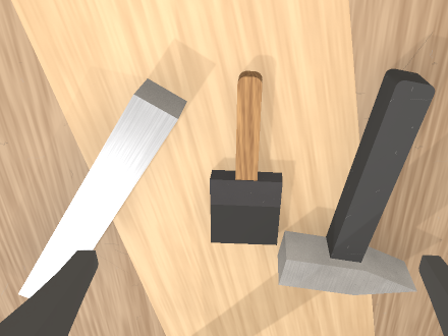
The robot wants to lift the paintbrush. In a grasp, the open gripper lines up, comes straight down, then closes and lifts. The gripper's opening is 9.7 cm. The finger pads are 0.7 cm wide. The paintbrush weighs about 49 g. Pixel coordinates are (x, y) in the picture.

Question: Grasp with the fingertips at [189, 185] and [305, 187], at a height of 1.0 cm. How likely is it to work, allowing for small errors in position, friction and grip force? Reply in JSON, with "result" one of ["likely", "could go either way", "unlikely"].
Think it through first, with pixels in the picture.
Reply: Way in: clear.
The fingers overlap it by 0.3 cm from their tips.
Width at the pads: 5.9 cm
Once gripped, the pads press on it head-on.
Weight: about 49 g
Center of mass: [246, 183], 0.1 cm horizontally from the middle of where it's gripped
The pads can hold that.
Answer: {"result": "likely"}
